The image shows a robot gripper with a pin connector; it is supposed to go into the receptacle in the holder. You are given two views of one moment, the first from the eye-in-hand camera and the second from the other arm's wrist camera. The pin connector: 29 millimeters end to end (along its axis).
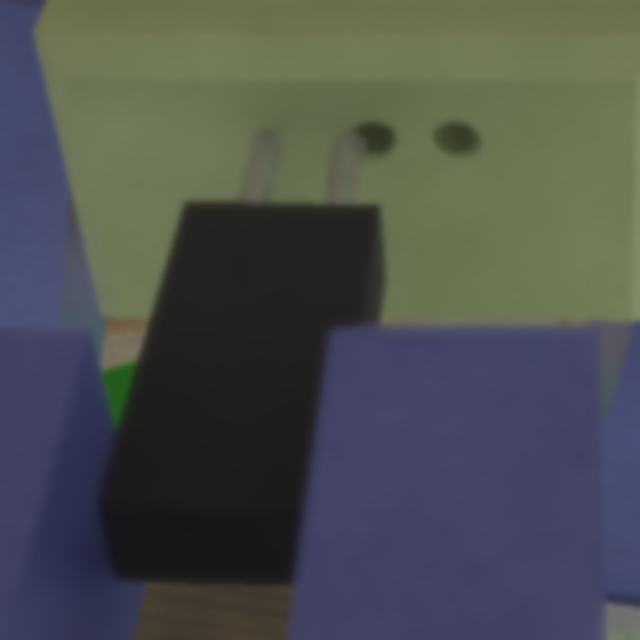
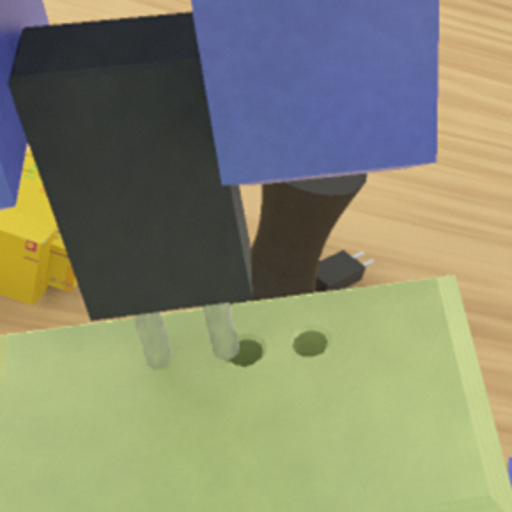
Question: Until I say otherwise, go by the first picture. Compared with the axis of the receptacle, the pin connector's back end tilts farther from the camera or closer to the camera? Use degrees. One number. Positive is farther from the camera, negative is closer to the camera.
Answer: -1
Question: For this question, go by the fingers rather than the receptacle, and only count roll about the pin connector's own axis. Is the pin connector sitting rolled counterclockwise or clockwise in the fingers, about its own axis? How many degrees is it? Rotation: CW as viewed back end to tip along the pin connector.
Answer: Clockwise, 1°
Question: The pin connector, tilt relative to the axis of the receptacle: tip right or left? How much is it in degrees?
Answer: Right, 1°
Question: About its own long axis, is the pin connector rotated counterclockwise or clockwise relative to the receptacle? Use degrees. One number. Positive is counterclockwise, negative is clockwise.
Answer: -1
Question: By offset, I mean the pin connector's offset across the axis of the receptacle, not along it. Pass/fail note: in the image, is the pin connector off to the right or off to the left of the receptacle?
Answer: Off to the left
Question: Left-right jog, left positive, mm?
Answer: -6.4 mm
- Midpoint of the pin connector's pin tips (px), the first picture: (308,142)
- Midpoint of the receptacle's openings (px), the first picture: (414,141)
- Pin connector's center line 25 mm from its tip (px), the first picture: (232,487)
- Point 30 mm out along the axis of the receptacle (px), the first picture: (359,580)
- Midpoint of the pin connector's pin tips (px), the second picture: (193,354)
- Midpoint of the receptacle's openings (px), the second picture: (277,345)
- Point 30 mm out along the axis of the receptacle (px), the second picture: (224,18)
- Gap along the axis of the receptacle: 0.2 mm
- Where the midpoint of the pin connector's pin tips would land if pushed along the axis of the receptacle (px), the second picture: (193,356)
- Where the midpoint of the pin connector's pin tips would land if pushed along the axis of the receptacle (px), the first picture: (309,140)
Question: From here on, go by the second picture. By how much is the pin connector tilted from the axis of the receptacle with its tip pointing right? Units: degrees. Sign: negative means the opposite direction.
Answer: 1
